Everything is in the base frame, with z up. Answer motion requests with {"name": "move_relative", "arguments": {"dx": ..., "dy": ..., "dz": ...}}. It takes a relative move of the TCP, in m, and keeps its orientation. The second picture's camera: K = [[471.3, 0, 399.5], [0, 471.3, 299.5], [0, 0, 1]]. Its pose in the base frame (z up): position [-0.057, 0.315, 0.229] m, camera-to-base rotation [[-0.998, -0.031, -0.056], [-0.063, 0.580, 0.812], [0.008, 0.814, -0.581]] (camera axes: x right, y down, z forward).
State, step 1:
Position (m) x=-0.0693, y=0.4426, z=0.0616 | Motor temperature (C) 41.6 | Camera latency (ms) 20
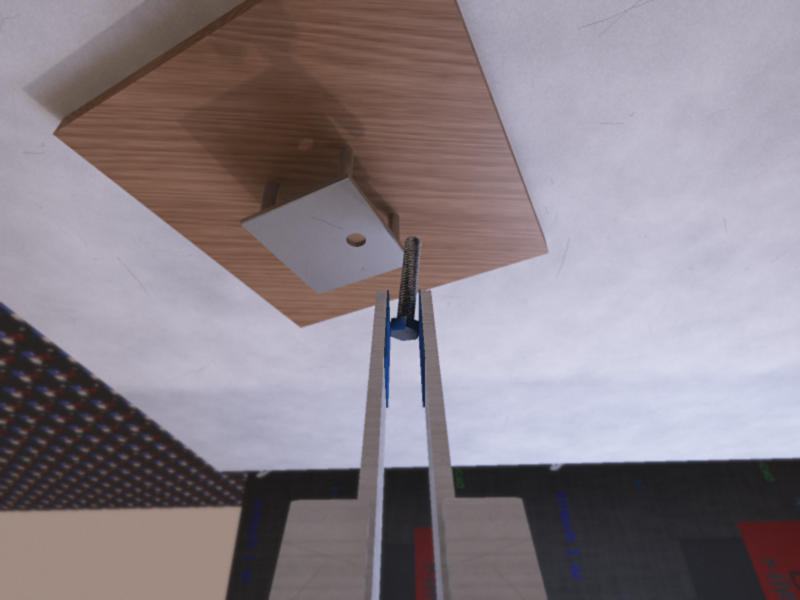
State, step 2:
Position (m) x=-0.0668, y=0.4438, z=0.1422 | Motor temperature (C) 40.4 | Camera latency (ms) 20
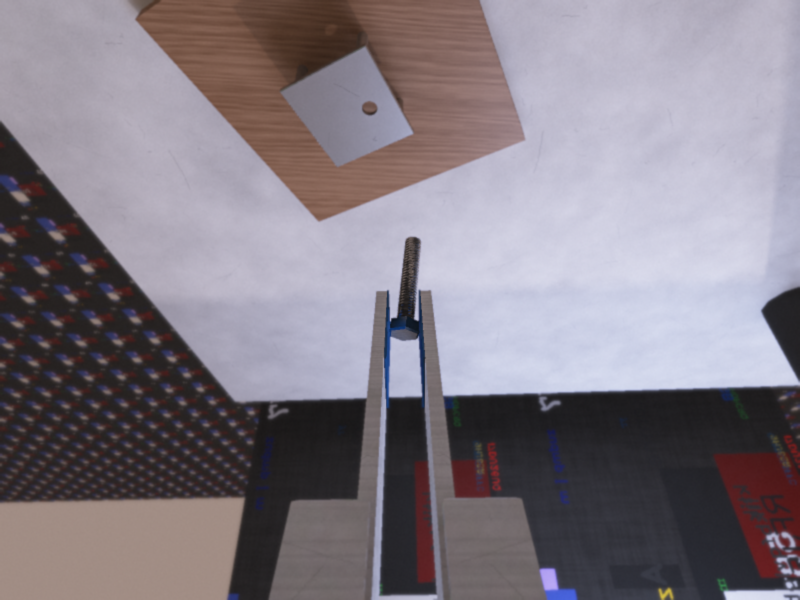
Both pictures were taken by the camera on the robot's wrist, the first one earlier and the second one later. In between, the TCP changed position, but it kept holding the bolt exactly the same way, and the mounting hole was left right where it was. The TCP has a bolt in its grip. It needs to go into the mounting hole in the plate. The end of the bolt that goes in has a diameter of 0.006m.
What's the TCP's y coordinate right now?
0.4438 m
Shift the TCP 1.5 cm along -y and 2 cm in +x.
{"name": "move_relative", "arguments": {"dx": 0.0200, "dy": -0.0150, "dz": 0.0000}}
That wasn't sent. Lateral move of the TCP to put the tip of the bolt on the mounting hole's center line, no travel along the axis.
{"name": "move_relative", "arguments": {"dx": 0.0179, "dy": 0.0019, "dz": 0.0000}}
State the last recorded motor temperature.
40.4 C
